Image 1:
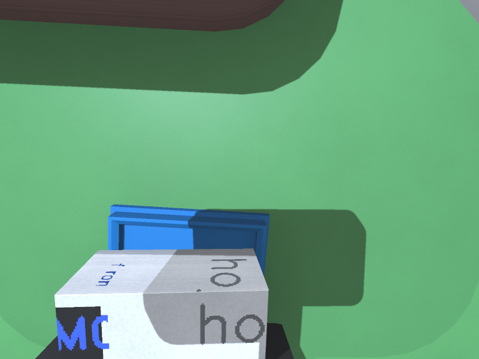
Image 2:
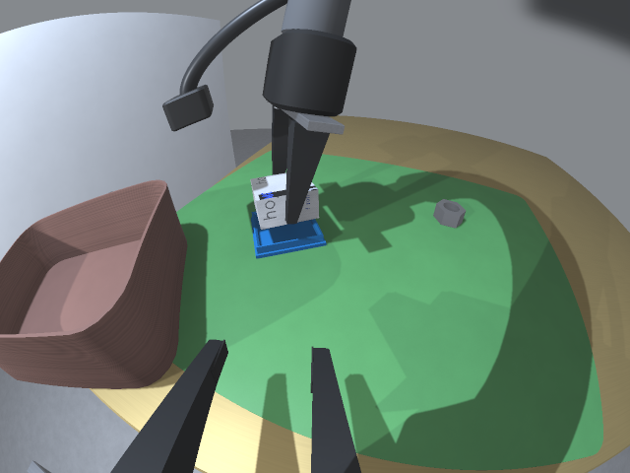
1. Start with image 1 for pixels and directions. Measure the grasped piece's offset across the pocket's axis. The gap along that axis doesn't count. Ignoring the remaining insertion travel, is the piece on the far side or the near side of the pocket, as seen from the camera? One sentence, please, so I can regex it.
It is on the far side.
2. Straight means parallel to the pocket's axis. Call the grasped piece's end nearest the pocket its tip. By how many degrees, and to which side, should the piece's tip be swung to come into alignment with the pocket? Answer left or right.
3 degrees, right
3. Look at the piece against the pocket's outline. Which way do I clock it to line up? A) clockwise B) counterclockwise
A
